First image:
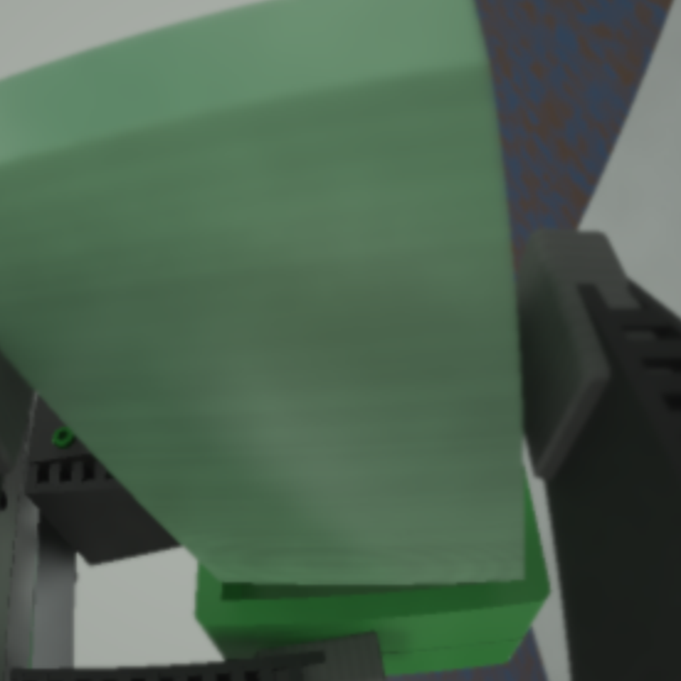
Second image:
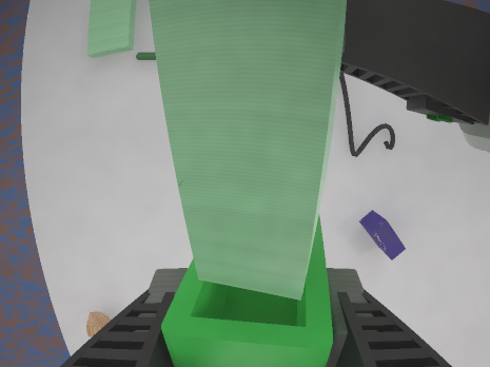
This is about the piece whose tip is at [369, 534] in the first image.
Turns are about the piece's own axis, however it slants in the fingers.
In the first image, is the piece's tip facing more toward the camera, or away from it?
Away
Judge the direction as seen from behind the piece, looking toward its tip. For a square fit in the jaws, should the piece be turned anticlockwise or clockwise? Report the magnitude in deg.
8° anticlockwise
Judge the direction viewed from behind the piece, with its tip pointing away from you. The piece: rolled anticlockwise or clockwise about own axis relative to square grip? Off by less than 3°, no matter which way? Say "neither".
Clockwise
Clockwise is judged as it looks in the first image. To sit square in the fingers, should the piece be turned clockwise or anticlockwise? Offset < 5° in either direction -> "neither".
Anticlockwise
